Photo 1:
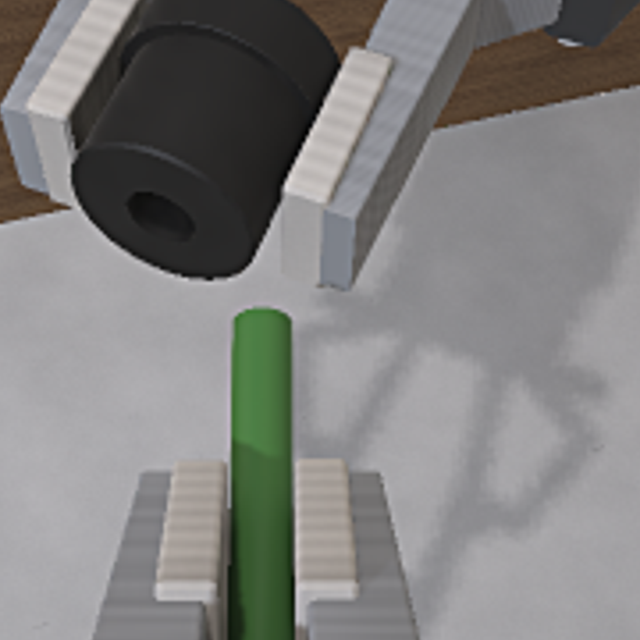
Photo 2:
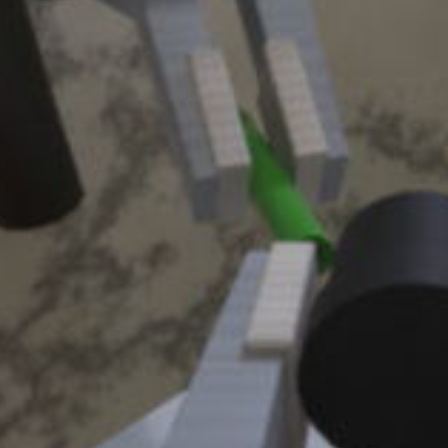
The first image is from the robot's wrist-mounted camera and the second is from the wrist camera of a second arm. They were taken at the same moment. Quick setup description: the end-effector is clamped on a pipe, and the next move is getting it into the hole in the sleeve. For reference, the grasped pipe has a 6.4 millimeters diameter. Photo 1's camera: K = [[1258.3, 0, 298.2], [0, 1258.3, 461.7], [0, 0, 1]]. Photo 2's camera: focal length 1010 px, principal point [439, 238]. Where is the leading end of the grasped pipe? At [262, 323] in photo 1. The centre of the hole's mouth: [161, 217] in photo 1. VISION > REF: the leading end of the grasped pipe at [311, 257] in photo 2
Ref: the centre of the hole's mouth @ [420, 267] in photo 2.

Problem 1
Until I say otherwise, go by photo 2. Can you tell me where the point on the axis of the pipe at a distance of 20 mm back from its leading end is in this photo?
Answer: [275, 195]

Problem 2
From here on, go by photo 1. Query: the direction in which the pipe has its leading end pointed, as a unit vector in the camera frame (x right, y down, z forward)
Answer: [-0.01, -0.91, 0.42]

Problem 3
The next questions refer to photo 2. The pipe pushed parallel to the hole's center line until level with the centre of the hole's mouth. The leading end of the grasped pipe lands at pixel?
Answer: [305, 284]

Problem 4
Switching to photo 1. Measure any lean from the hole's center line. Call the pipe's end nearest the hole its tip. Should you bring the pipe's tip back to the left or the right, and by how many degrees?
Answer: The right, 21°

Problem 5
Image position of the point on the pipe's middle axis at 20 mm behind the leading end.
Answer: [261, 497]

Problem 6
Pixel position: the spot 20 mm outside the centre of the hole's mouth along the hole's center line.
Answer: [80, 367]

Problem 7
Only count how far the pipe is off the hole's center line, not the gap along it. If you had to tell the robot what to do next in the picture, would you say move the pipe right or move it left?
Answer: I'd say move it left.

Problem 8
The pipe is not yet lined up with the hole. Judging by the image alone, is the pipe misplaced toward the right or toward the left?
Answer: Toward the right

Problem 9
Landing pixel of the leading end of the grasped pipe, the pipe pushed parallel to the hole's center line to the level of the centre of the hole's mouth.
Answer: [286, 272]

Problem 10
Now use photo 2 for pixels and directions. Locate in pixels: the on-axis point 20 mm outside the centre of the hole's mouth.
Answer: [422, 195]

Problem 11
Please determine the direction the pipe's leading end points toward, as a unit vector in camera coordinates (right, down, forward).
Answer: [0.37, 0.44, -0.82]

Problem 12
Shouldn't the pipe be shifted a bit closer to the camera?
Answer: Yes

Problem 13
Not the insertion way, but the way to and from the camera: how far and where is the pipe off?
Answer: 5 mm too far from the camera
